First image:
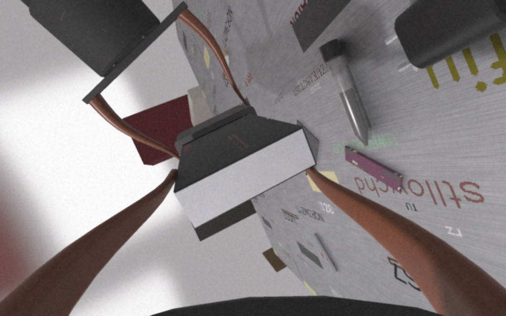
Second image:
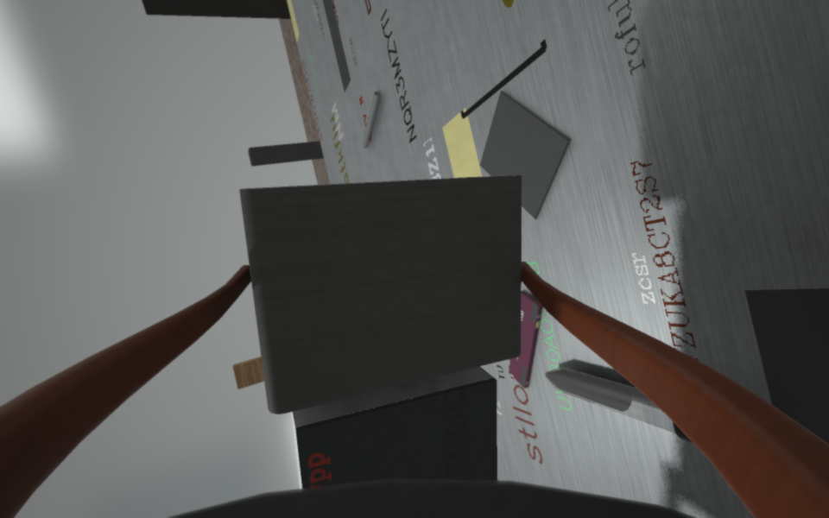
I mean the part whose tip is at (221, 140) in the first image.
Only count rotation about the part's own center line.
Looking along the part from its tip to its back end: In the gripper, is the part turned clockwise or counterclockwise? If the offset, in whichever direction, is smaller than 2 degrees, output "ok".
clockwise
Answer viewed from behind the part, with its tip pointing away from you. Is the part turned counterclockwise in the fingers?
yes
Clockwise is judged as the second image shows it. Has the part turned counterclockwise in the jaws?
no
